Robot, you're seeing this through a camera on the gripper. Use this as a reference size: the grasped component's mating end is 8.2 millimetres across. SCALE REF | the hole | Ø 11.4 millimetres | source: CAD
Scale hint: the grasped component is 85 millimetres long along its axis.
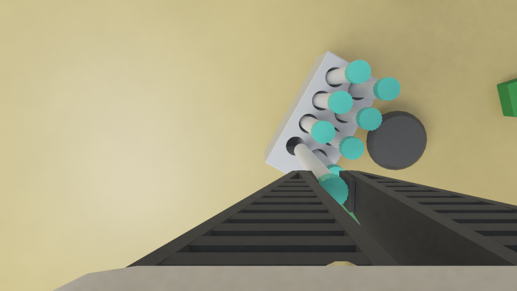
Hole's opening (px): [295, 146]
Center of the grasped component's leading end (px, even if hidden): [301, 150]
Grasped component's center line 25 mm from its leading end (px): [307, 158]
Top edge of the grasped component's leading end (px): [301, 144]
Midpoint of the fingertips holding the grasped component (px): [324, 184]
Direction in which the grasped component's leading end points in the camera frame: [0.00, -0.15, 0.99]
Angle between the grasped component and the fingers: 0 deg
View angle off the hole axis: 11 deg
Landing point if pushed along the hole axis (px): [299, 148]
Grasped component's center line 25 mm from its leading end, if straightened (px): [307, 158]
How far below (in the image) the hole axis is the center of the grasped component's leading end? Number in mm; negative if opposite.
+1.6
